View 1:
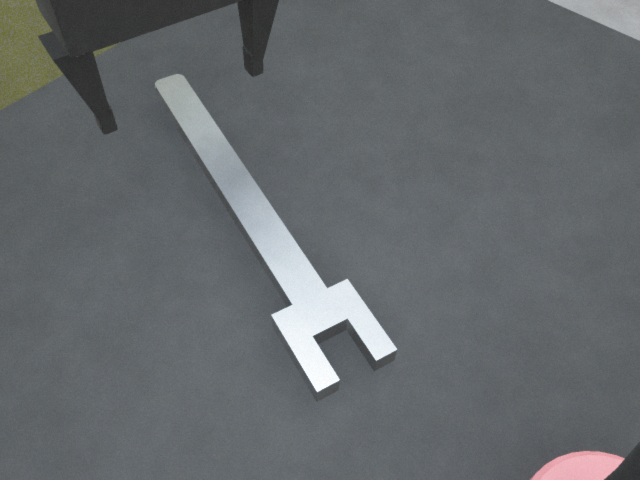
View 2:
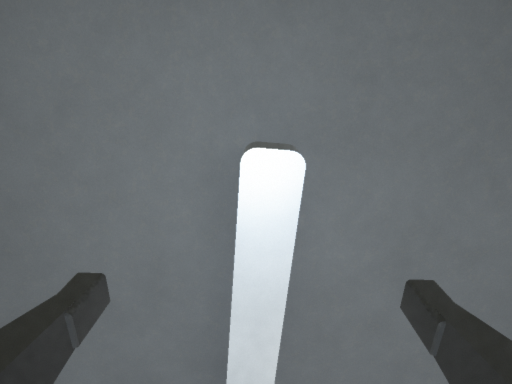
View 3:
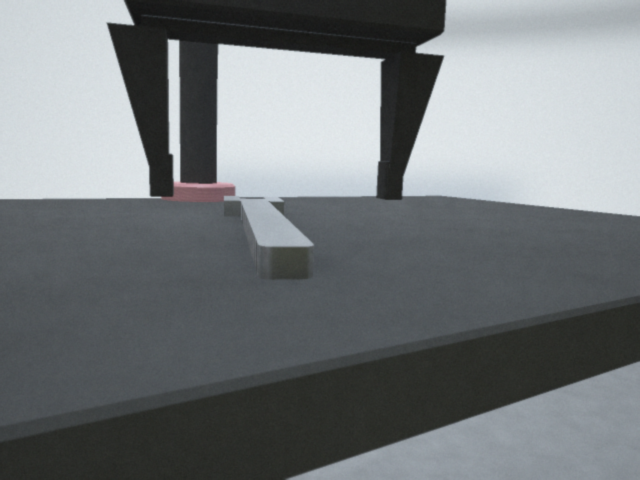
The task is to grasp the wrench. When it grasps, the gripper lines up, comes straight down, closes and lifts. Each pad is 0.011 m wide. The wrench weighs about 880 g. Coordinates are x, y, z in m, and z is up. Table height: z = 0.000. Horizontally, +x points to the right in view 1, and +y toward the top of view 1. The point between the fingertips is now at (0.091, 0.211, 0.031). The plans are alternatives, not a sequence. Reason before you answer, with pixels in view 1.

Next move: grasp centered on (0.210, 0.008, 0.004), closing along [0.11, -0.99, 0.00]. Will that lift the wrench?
Open fingertips: (339, 293) and (365, 465)
Their height above the table: 0.004 m
Way in: a finger hits the wrench at (348, 284).
Answer: No

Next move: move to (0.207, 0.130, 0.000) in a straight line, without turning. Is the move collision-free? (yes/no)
Path of the gripper's tip: (184, 97) to (342, 213)
Height above the table: 0.031 m to 0.000 m
After 0.108 m, a finger hits the wrench at (235, 213).
Answer: no

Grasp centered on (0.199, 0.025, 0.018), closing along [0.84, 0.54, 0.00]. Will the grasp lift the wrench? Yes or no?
Open fingertips: (251, 380) and (407, 292)
Their height above the table: 0.018 m
Way in: clear.
Between the pads: nothing. They close 0.004 m short of it.
Answer: No

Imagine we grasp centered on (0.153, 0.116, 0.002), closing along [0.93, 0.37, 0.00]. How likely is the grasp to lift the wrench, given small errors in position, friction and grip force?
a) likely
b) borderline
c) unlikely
Open fingertips: (185, 247) and (335, 203)
Their height above the table: 0.002 m
Way in: clear.
The fingers overlap it by 0.012 m from their tips.
Width at the pads: 0.025 m
Once gripped, the pads press on it about 10° from head-on.
Weight: about 880 g
Center of mass: (255, 218), 0.004 m horizontally from the middle of where it's gripped
The pads can hold that.
Answer: a

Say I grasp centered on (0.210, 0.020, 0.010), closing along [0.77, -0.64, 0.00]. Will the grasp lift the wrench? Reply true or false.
Open fingertips: (284, 296) and (429, 405)
Their height above the table: 0.010 m
Way in: a finger hits the wrench at (288, 287).
Answer: false
